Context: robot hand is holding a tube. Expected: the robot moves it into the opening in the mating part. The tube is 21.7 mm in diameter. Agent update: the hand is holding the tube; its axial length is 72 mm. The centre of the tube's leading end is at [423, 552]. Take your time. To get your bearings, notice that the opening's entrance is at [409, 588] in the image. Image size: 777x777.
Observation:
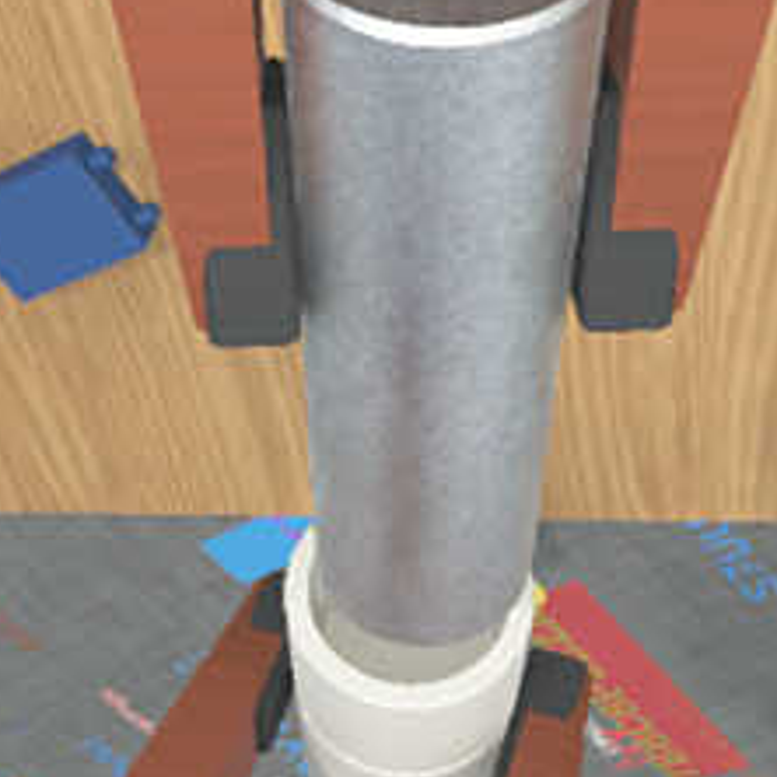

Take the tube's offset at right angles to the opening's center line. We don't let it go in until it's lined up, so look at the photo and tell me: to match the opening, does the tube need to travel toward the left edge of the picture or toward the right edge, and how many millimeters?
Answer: Toward the left edge, 1.3 mm

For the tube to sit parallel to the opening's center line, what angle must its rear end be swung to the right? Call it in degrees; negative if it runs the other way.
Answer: 0.5

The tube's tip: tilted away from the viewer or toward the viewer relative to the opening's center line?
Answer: toward

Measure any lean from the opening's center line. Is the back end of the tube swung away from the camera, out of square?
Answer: Yes
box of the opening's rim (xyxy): [307, 499, 511, 685]
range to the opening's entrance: 16.7 cm
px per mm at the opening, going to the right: 9.3
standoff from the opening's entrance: 11.5 mm
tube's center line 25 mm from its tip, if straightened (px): [430, 423]
